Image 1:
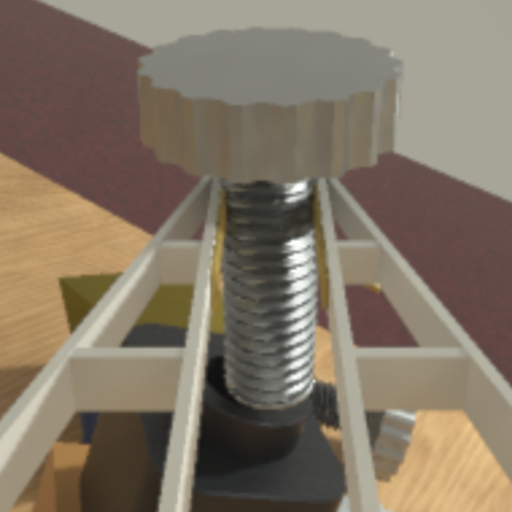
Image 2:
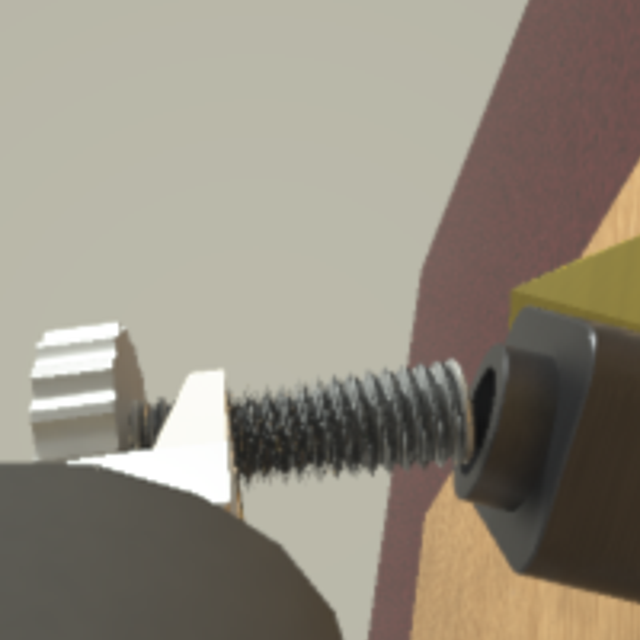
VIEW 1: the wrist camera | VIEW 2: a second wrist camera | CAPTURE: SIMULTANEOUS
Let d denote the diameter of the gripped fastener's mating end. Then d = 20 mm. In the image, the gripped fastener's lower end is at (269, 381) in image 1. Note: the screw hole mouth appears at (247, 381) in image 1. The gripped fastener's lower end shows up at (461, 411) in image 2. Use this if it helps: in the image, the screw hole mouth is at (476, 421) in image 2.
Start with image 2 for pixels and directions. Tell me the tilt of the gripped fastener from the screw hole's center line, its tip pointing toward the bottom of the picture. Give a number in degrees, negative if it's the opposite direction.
-21

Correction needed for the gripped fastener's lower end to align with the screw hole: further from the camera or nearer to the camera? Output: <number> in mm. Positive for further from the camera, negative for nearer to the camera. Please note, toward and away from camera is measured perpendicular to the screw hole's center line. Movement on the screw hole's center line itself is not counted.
6.4

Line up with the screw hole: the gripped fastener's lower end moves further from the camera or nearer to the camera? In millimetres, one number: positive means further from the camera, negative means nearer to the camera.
6.4

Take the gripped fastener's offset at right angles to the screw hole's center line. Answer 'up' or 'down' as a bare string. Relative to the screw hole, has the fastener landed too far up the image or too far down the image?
up

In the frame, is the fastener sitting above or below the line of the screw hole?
Above
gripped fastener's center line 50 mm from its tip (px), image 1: (270, 176)
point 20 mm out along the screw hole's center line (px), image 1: (275, 305)
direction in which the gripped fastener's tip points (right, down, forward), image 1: [0.00, 0.91, 0.41]
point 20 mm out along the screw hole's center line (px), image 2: (375, 396)
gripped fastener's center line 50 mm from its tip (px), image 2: (191, 445)
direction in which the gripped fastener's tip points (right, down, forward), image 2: [0.99, -0.13, -0.01]
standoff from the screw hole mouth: 4.6 mm
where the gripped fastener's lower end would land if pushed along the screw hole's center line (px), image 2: (485, 417)
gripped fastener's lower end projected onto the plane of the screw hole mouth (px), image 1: (263, 399)
